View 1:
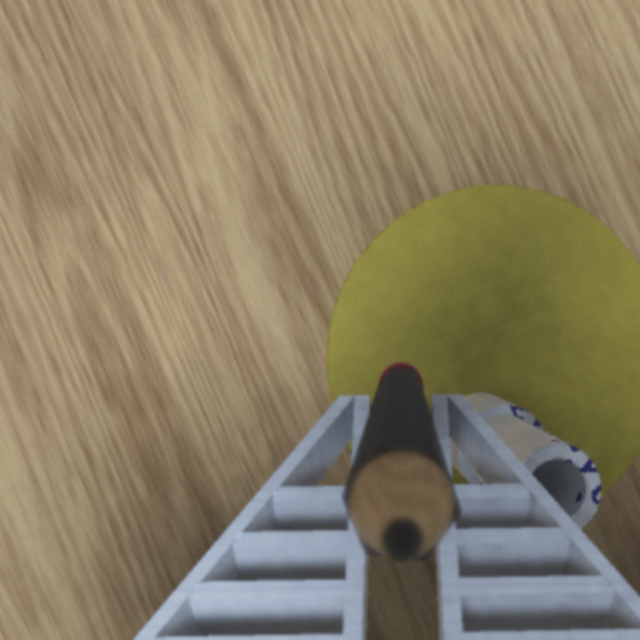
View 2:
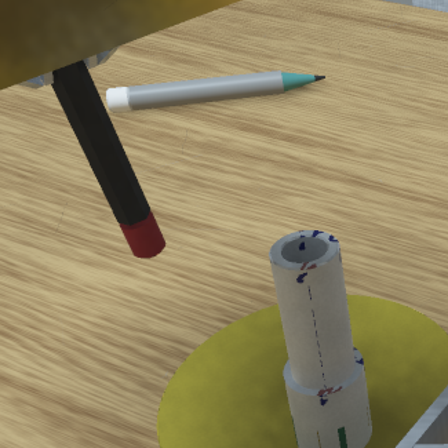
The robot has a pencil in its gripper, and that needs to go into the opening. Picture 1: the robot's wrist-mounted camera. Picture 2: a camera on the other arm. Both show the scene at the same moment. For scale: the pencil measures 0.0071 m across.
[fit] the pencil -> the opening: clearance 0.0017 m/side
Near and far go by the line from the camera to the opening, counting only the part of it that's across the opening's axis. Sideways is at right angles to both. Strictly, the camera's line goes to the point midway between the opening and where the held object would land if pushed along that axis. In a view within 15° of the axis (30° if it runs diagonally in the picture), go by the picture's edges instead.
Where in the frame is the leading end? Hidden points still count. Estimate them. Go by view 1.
[400, 383]
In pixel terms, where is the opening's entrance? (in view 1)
[557, 490]
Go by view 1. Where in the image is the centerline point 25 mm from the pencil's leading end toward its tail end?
[400, 397]
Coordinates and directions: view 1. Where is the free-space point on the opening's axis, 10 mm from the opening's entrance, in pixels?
[576, 504]
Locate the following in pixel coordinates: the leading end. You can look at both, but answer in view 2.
[151, 251]
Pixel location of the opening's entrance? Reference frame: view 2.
[304, 248]
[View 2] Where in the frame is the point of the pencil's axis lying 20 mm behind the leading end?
[116, 178]
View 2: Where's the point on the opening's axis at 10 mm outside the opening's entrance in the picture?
[298, 212]
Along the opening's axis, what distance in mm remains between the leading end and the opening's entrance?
2 mm
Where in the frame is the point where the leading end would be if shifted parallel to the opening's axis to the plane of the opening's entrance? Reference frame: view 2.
[153, 258]
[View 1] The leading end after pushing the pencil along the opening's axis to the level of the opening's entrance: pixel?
[399, 381]
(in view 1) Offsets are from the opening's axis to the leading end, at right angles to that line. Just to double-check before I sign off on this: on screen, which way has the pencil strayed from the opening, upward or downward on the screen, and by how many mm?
Upward, 19 mm
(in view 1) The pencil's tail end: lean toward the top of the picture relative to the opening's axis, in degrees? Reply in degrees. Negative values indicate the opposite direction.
1
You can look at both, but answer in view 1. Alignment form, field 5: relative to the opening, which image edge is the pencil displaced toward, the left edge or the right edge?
Left edge
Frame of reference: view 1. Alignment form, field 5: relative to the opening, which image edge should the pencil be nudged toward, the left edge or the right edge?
Right edge
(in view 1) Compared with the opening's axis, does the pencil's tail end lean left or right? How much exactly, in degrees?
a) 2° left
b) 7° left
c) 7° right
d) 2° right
b
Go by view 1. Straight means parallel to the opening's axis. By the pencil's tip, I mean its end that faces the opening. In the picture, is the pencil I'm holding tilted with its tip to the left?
No
